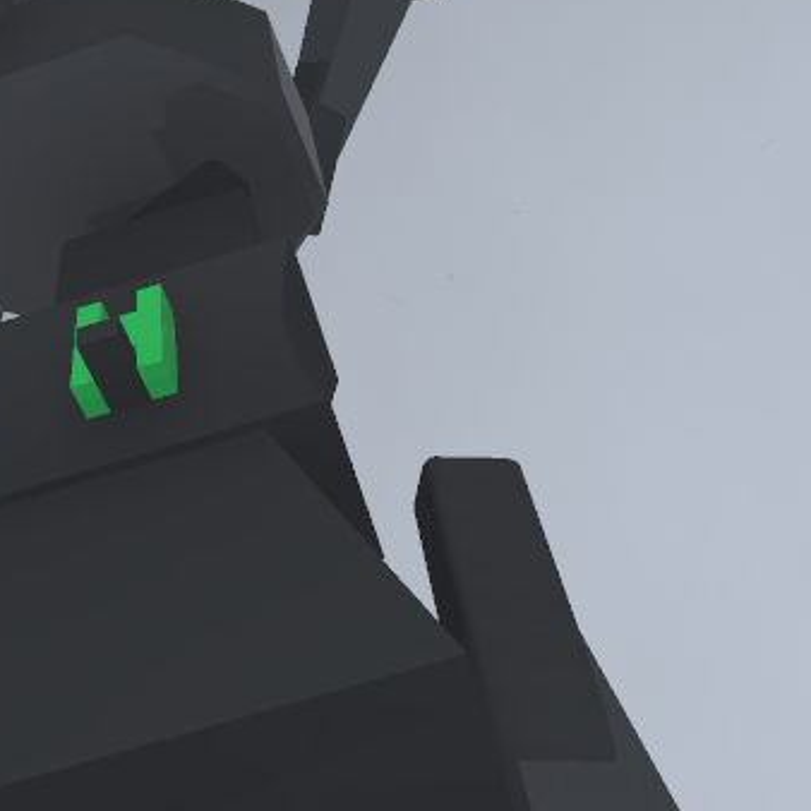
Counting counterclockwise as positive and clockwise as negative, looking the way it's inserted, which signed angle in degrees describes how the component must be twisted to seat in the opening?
26.4°
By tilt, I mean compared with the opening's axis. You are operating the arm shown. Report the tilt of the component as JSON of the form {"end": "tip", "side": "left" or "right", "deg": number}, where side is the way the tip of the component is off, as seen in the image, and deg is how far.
{"end": "tip", "side": "left", "deg": 2.4}
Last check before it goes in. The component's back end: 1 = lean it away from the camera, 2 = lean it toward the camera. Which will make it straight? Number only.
1
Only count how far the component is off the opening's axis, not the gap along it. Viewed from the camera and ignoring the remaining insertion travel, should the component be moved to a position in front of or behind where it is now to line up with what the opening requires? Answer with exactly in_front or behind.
behind
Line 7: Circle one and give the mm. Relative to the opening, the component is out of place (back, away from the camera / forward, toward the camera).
Forward, toward the camera, 2.8 mm
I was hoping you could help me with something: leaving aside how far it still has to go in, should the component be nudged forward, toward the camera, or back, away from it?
back
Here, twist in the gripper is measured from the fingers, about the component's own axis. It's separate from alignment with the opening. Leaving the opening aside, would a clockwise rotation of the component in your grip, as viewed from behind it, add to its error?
No
